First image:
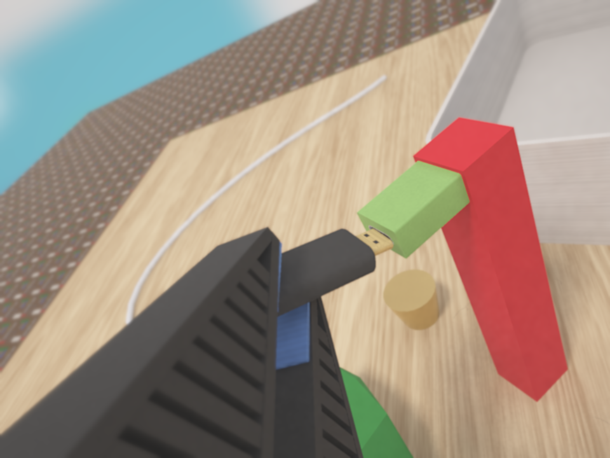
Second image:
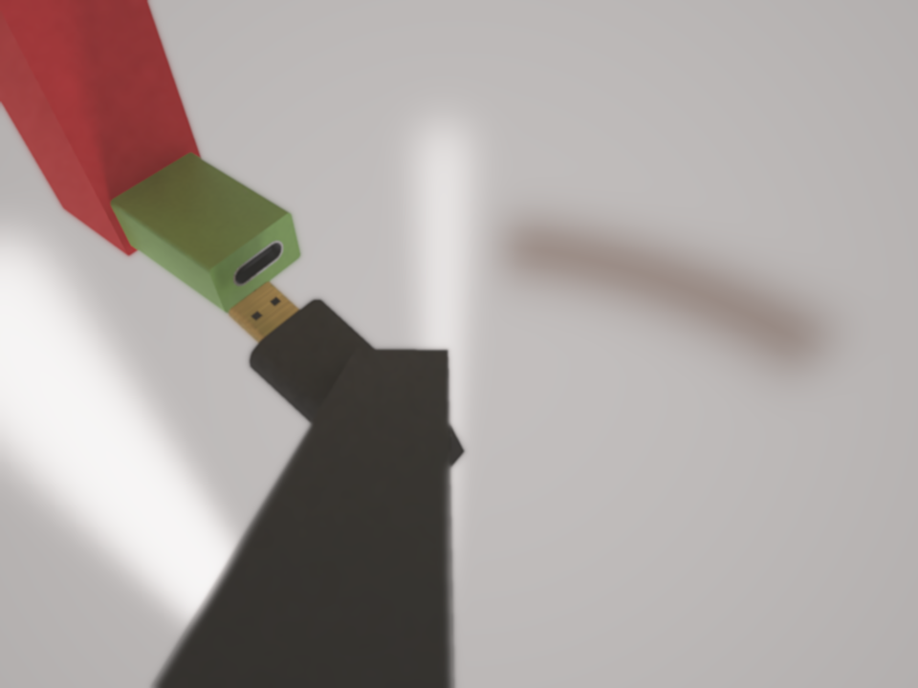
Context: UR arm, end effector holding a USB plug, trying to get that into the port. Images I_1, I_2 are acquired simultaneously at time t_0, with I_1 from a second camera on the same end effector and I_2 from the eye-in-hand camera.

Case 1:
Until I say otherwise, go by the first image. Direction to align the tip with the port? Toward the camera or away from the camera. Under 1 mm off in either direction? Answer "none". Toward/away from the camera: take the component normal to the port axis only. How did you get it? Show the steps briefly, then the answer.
The first image: tip at (382, 238), port at (380, 234)
The second image: tip at (248, 297), port at (258, 263)
Let g be the gap along the axis, d the offset away from the first image's camera, and s the offset downward in the first image
s ≈ 0.9 mm
In the first image it looks 0.2 mm out along the axis: 0.95 g + 0.3 d = 0.2
In the second image it looks 5.0 mm across the axis (down is positive): -0.97 d + 0.24 s = 5.0
Solving: g = 1.8 mm, d = -4.9 mm
Final answer: away

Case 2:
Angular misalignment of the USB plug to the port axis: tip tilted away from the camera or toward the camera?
away

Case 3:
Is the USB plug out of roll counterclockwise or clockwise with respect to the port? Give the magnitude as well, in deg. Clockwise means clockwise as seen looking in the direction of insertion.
clockwise, 5 degrees

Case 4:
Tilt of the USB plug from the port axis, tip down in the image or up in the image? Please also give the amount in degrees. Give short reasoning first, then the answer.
Tip at (382, 238)
20 mm back along its center line: (310, 269)
If it were straight, that would be at (319, 293)
The difference has a component of 23.3 px up in the image
At about 4.46 px/mm, that's 23.3 / 4.46 = 5.2 mm
Its tail end leans asin(5.2 / 20) = 15° that way, so its tip points down in the image
Final answer: down, 15 degrees
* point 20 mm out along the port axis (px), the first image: (320, 287)
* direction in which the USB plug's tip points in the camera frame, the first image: [0.86, -0.34, 0.37]
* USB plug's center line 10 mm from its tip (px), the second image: (298, 343)
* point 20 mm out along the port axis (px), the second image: (359, 330)
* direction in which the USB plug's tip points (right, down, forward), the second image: [-0.74, -0.67, 0.05]
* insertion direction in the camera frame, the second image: [-0.79, -0.50, 0.35]
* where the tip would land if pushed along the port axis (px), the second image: (240, 291)
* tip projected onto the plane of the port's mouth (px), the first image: (388, 233)

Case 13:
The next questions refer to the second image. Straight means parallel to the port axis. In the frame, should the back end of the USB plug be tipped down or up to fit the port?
up
